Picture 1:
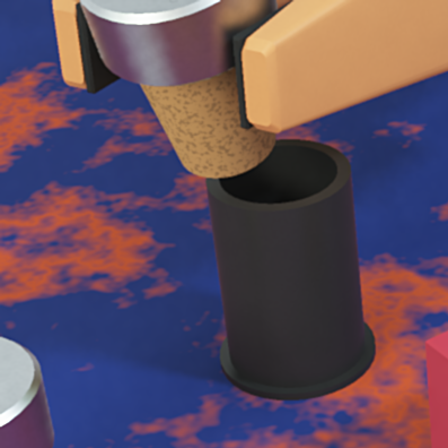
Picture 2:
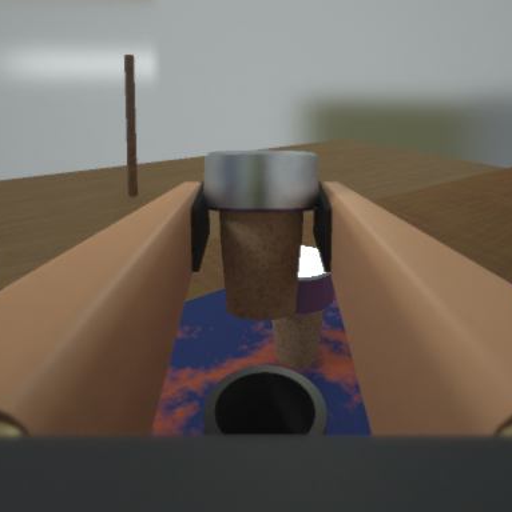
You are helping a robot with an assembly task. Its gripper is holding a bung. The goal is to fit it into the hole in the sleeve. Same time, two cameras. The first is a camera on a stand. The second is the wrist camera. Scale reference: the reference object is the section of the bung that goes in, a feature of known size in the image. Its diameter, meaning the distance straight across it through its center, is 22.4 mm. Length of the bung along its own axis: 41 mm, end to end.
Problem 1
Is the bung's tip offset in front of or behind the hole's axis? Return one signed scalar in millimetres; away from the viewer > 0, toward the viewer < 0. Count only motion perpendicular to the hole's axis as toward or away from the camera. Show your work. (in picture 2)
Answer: Picture 2: tip at [261, 309], hole at [264, 407]
Picture 1: tip at [227, 144], hole at [278, 173]
Let g be the gap along the axis, d the offset away from picture 2's camera, and s the offset to the right in picture 2
s ≈ -0.9 mm
In picture 2 it looks 21.2 mm out along the axis: 0.76 g + 0.65 d = 21.2
In picture 1 it looks 6.3 mm out along the axis: 0.88 g - 0.39 d + 0.29 s = 6.3
Solving: g = 14.4 mm, d = 15.7 mm
Answer: 15.7
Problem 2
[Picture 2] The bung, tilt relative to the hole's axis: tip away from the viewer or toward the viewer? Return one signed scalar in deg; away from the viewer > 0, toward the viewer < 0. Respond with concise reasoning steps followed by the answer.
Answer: If it were straight, the bung would be seen about 60° from end-on
It's seen about 74° from end-on
Its back end leans 74 - 60 = 14° away from the viewer, so its tip points toward the viewer
Answer: -14
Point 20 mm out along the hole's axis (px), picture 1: [268, 80]
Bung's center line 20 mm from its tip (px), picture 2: [261, 230]
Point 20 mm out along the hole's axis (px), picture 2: [265, 324]
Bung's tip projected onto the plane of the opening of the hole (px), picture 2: [261, 360]
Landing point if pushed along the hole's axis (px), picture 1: [236, 212]
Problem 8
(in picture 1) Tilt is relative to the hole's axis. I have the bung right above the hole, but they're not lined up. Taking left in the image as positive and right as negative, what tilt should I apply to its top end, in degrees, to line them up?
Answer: -9°
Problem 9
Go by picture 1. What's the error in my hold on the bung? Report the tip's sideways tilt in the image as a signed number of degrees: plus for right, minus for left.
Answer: 9°
